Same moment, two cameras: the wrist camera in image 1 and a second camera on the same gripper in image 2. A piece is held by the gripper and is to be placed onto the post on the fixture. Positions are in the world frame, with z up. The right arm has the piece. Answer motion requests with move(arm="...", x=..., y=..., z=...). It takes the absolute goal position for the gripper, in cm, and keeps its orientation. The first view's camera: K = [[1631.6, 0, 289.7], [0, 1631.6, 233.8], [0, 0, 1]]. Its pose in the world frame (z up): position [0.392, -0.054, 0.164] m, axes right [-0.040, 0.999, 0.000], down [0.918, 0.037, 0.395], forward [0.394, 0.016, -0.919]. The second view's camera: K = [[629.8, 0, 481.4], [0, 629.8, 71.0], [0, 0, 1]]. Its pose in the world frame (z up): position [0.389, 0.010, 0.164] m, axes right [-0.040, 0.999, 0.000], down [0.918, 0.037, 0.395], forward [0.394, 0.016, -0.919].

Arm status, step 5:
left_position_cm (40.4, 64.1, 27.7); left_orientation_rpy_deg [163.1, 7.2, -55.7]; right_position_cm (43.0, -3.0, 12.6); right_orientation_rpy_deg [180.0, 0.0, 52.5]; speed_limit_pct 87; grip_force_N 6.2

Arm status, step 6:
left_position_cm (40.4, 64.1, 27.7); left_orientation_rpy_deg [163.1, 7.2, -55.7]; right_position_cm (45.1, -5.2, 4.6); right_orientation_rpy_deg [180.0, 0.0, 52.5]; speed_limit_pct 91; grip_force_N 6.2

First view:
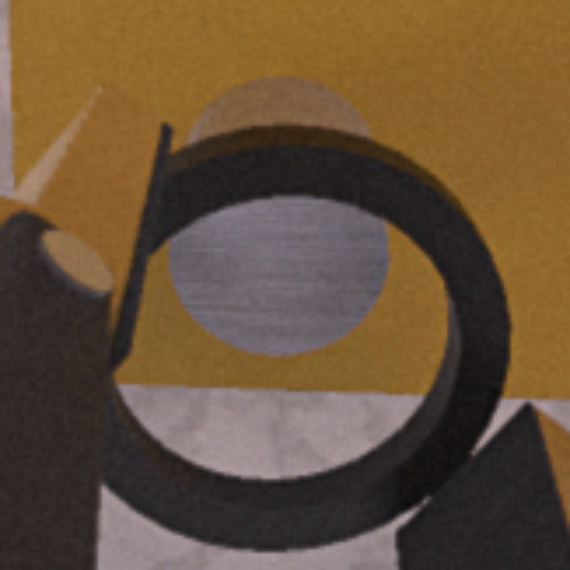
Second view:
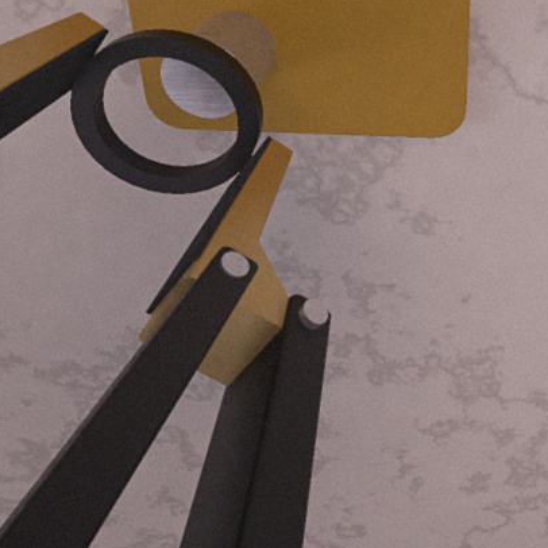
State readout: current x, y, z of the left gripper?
(40.4, 64.1, 27.7)
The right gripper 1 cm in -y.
move(arm="right", x=45.1, y=-6.2, z=4.6)
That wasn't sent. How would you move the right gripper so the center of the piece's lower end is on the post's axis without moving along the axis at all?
move(arm="right", x=45.1, y=-5.2, z=4.6)
